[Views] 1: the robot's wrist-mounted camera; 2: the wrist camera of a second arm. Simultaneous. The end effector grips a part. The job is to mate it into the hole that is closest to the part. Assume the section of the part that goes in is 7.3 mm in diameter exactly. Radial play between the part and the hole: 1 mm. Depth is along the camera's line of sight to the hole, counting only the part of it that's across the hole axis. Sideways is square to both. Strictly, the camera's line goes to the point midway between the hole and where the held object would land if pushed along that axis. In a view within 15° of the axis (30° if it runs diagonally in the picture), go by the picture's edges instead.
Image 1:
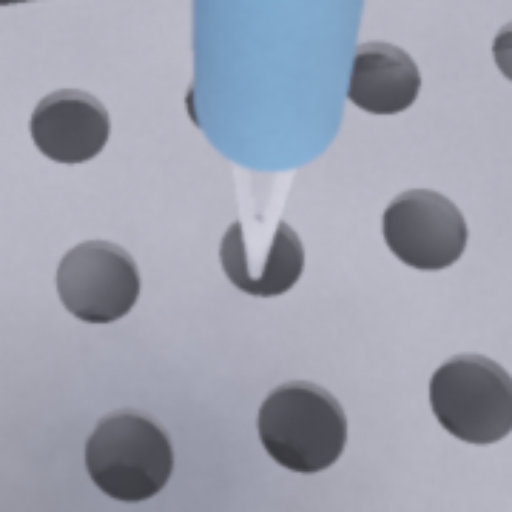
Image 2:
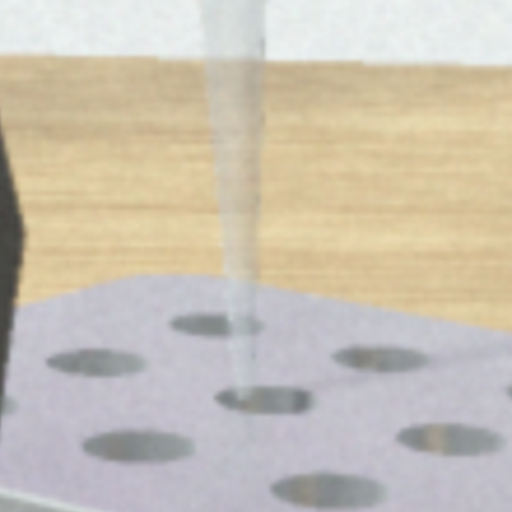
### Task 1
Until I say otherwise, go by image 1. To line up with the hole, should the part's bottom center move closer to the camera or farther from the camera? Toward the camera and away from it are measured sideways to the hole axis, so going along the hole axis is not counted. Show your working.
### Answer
Image 1: bottom at (255, 272), hole at (261, 254)
Image 2: bottom at (245, 399), hole at (268, 399)
Let g be the gap along the axis, d the offset away from image 1's camera, and s the offset to the right in image 1
s ≈ -0.1 mm
In image 1 it looks -2.0 mm out along the axis: 0.32 g + 0.95 d = -2.0
In image 2 it looks 0.0 mm out along the axis: 0.96 g + 0.12 d - 0.24 s = 0.0
Solving: g = 0.2 mm, d = -2.2 mm
Final answer: farther
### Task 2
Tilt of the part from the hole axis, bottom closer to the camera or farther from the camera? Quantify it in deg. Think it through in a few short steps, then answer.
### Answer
If it were straight, the part would be seen about 18° from end-on
It's seen about 16° from end-on
Its top leans 18 - 16 = 2° closer to the camera, so its bottom points farther from the camera
Final answer: 2 degrees farther
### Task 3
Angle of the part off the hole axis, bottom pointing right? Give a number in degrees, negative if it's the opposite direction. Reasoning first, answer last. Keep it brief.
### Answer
Bottom at (255, 272)
50 mm back along its center line: (268, 97)
If it were straight, that would be at (311, 88)
The difference has a component of 37.6 px left
At about 12.39 px/mm, that's 37.6 / 12.39 = 3.0 mm
Its top leans asin(3.0 / 50) = 3° that way, so its bottom points right
Final answer: +3
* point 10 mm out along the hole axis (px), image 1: (271, 224)
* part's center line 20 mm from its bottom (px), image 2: (237, 166)
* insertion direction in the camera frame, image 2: [-0.05, 0.96, 0.28]
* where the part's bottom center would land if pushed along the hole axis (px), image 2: (245, 401)
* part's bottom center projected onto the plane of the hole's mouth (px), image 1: (255, 272)
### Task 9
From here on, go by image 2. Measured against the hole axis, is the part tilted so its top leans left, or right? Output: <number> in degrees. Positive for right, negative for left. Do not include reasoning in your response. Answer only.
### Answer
-3
